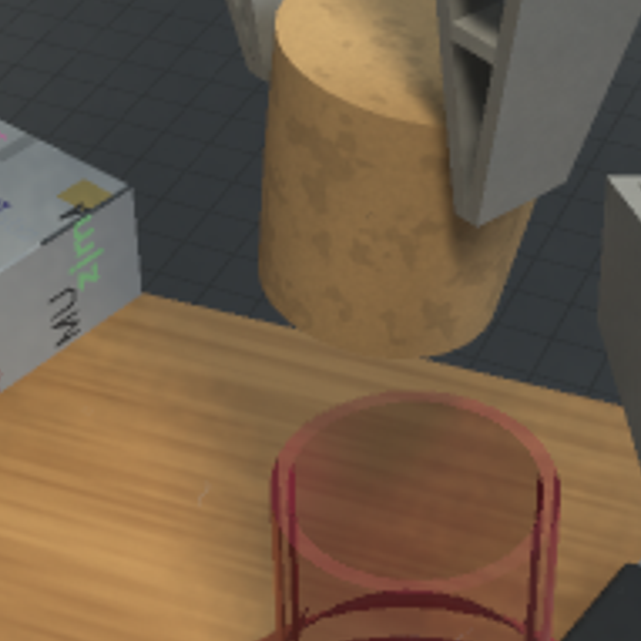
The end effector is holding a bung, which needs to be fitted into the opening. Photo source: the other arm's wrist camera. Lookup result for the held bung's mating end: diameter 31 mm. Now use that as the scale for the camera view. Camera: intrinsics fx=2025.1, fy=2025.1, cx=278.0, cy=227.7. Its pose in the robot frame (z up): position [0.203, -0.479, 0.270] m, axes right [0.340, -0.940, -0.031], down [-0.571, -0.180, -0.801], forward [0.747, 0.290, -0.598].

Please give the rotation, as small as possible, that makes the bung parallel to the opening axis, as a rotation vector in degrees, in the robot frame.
[-9, -4, 0]

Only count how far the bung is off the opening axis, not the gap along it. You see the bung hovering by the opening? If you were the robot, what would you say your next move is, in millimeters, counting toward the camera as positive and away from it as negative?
+4.7 mm

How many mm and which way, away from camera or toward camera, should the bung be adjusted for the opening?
4.7 mm toward the camera.

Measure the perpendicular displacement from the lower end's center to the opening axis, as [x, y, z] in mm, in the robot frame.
[-3.1, -5.8, 0.0]

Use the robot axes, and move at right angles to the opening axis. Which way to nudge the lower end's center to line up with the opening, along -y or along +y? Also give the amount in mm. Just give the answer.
5.8 mm -y

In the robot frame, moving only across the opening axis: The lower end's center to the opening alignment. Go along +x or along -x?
-x

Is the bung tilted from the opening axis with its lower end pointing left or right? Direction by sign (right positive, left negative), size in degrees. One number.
-9

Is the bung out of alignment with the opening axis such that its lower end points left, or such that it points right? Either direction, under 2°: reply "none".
left

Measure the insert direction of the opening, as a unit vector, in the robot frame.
[0.00, 0.00, -1.00]
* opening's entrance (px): [414, 486]
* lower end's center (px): [377, 280]
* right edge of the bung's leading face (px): [495, 296]
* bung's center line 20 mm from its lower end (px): [406, 139]
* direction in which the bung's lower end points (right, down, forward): [-0.13, 0.80, 0.59]
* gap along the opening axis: 28.6 mm
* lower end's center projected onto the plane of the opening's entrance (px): [377, 459]
